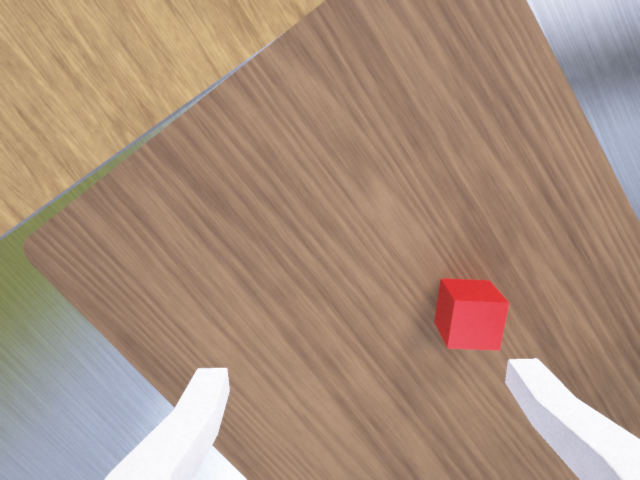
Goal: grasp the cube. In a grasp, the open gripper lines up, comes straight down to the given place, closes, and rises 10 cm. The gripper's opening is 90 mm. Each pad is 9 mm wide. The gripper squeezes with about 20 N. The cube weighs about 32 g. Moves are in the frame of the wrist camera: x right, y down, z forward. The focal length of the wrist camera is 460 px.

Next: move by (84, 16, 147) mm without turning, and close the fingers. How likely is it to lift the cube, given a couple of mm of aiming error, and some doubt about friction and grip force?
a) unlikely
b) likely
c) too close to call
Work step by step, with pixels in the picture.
Open fingertips: (404, 335) and (543, 331)
Their height above the table: 20 mm
Way in: clear.
The fingers overlap it by 13 mm from their tips.
Width at the pads: 32 mm
Once gripped, the pads press on it head-on.
Weight: about 32 g
Center of mass: (469, 313), 14 mm horizontally from the middle of where it's gripped
The pads can hold that.
Answer: b

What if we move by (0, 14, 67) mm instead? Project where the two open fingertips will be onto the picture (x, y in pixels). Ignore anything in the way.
(256, 367) and (448, 361)

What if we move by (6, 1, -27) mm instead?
(231, 417) and (571, 407)

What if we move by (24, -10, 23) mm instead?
(305, 333) and (545, 326)
